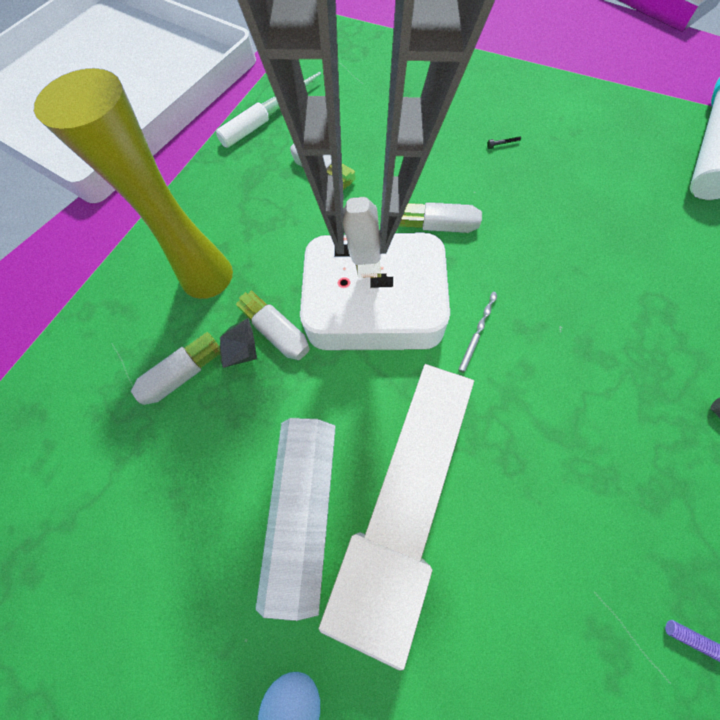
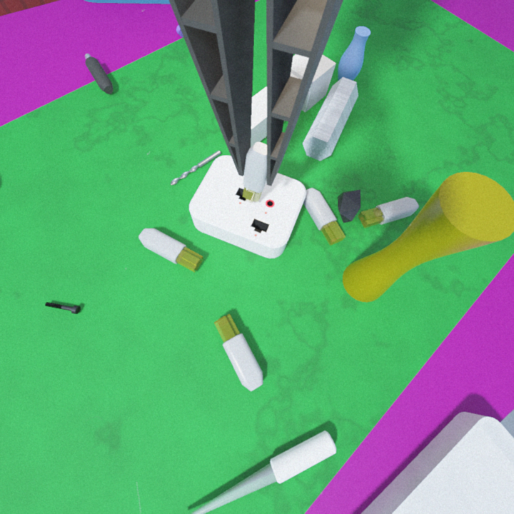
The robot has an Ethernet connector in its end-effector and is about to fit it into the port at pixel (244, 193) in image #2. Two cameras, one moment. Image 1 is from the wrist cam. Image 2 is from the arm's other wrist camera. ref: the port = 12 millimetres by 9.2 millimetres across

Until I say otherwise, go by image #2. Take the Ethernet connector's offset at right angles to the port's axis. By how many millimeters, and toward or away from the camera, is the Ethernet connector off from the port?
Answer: 4.9 mm toward the camera.

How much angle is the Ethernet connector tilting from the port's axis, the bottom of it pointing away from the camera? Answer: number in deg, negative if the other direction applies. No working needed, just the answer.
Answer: 0

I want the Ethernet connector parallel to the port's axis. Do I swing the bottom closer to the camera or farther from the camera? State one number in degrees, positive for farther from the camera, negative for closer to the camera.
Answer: 0

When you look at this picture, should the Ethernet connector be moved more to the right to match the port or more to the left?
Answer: left
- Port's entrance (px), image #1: (382, 282)
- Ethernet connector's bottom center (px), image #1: (369, 272)
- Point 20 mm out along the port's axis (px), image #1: (382, 258)
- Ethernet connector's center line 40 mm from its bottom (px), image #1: (360, 218)
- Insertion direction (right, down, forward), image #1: [0.05, 0.37, 0.93]
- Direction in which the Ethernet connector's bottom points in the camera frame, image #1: [0.12, 0.35, 0.93]
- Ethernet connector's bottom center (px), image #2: (251, 196)
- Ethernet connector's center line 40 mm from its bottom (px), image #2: (259, 158)
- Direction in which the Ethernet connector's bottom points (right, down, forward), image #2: [-0.13, 0.35, 0.93]
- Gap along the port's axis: 5.0 mm
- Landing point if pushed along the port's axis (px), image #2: (251, 200)
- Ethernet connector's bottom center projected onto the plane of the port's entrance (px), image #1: (369, 277)

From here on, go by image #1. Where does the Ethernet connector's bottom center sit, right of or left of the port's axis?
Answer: Left

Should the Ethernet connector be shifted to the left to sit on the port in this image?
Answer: No

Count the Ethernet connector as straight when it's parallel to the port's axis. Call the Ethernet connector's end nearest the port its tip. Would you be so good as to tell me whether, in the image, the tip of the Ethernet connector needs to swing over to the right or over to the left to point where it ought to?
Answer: It needs to swing 4° over to the left.

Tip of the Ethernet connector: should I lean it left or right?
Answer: Left.

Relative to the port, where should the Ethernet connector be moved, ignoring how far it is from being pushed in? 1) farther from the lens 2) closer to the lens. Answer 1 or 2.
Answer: 2

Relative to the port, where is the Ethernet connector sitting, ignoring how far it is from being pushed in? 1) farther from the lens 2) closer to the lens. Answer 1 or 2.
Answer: 1
